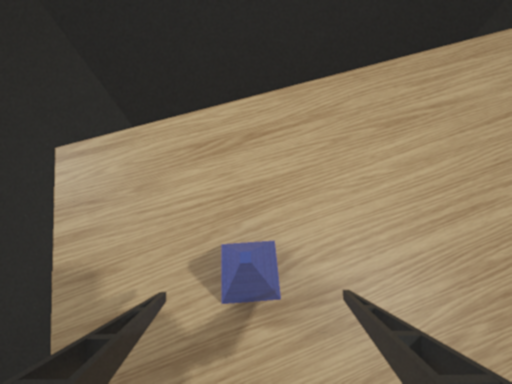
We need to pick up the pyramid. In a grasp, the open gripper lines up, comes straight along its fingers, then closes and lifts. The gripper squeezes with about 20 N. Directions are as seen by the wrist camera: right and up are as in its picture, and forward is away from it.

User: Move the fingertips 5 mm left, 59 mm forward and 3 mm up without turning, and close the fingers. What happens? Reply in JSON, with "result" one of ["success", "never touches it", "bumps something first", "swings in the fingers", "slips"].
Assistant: {"result": "success"}

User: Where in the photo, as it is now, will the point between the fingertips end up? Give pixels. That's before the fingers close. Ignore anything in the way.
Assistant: (248, 259)

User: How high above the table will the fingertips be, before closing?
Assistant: 33 mm

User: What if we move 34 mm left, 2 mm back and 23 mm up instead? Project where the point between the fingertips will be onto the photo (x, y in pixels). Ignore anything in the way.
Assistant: (193, 257)

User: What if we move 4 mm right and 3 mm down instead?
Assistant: (261, 300)

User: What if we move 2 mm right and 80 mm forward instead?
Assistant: (257, 255)

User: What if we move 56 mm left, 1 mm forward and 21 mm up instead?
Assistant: (157, 259)
